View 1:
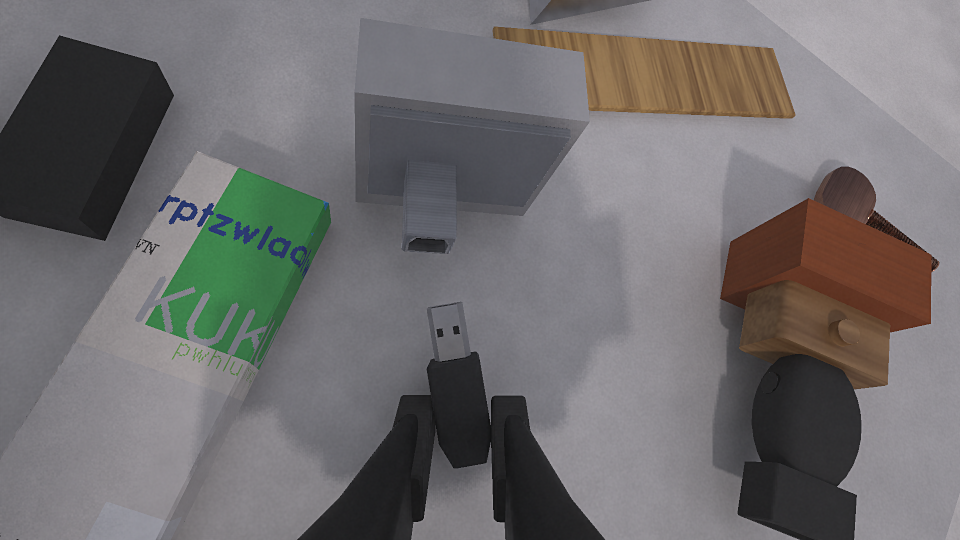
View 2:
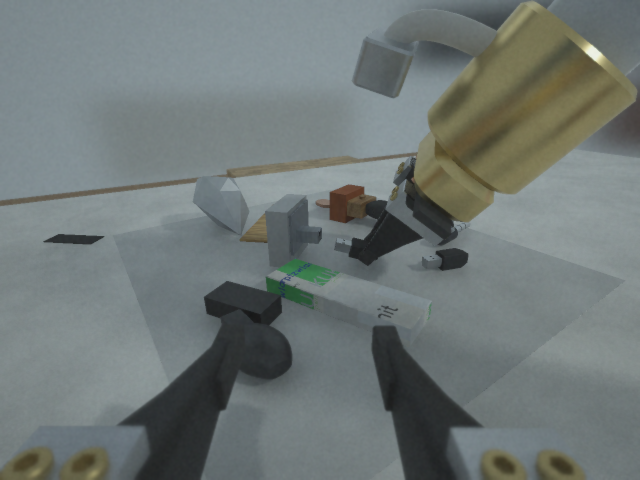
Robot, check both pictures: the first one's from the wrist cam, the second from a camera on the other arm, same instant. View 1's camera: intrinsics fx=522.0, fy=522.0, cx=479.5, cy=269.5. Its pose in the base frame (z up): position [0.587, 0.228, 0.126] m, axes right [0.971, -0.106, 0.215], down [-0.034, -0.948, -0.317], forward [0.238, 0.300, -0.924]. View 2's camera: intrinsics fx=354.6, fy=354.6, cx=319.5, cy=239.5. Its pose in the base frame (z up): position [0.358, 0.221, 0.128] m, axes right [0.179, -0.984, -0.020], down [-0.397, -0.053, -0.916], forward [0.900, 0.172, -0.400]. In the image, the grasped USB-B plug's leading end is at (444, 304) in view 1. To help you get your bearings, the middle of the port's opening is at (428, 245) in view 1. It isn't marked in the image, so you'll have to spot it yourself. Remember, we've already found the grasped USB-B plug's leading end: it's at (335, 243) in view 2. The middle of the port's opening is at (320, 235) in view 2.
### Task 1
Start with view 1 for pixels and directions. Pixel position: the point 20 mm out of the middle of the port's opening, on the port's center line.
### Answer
(426, 338)

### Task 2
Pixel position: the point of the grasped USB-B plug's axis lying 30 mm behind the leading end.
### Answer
(466, 439)

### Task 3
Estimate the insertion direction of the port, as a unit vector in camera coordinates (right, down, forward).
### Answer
[-0.01, -0.95, 0.32]

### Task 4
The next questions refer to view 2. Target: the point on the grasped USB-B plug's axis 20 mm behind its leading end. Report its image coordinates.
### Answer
(360, 249)

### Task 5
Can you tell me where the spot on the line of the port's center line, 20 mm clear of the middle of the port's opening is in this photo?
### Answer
(345, 238)

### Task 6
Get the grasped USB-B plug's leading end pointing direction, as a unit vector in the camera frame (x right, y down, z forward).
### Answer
[-0.97, -0.23, -0.04]

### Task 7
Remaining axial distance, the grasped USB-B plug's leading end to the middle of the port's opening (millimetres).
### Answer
11 mm

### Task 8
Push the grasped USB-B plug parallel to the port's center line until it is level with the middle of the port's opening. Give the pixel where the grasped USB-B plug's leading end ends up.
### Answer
(321, 242)

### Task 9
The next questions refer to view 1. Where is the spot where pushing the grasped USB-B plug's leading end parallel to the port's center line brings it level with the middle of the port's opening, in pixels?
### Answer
(444, 258)

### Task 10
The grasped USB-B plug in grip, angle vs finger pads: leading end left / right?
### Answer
Left

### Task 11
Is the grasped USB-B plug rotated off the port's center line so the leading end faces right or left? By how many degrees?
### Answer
Left, 10.2°

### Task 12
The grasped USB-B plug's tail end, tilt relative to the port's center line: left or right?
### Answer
Right

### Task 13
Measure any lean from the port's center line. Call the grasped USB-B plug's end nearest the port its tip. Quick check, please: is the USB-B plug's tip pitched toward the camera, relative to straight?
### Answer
Yes

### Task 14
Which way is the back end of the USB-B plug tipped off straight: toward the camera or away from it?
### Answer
The back end is tipped away from the camera.

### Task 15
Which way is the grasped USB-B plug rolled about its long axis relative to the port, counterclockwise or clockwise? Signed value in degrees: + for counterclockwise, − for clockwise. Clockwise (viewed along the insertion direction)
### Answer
12.1

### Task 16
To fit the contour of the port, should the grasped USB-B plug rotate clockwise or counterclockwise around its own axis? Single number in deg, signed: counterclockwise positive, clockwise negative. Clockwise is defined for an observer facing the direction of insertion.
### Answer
-12.1

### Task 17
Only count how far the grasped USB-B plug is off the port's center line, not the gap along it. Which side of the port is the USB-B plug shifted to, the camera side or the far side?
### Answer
The far side, 8 mm.

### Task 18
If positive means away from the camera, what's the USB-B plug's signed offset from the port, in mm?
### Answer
+8 mm

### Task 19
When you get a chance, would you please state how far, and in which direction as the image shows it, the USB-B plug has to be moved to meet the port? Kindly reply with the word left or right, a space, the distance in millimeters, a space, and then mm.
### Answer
left 4 mm
